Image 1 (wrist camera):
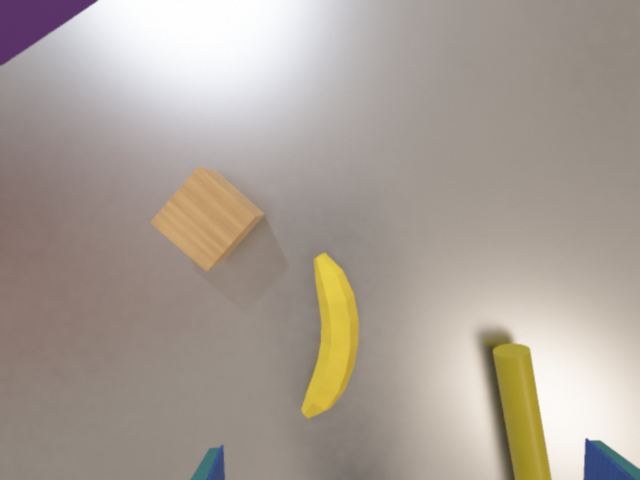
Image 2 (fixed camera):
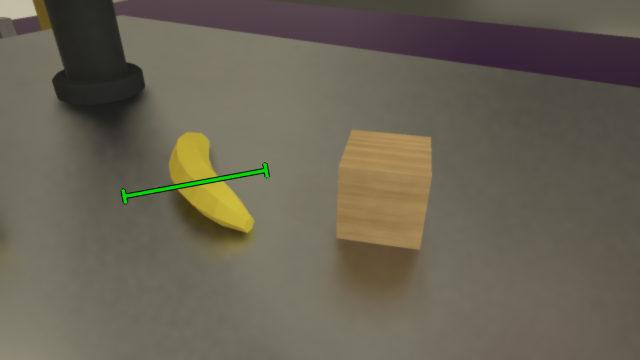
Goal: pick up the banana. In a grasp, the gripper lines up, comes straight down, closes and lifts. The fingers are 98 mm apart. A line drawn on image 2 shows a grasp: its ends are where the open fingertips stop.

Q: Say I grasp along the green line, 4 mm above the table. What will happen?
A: It's held firmly, and lifts cleanly.

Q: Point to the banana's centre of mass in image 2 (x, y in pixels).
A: [198, 172]
